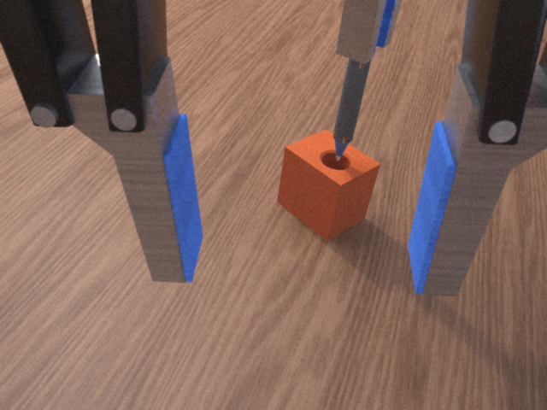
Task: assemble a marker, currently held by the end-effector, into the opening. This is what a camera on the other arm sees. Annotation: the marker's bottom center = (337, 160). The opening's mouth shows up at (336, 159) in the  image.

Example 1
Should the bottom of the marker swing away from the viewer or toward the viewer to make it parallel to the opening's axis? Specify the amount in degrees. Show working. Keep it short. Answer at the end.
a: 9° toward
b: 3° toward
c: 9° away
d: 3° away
If it were straight, the marker would be seen about 56° from end-on
It's seen about 53° from end-on
Its top leans 56 - 53 = 3° toward the viewer, so its bottom points away from the viewer
Answer: b
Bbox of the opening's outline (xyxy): [321, 151, 351, 168]
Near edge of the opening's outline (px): (334, 168)
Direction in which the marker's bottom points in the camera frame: [-0.09, 0.73, 0.67]
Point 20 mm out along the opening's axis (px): (343, 130)
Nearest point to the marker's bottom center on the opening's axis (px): (336, 159)
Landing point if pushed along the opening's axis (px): (337, 160)
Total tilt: 3°
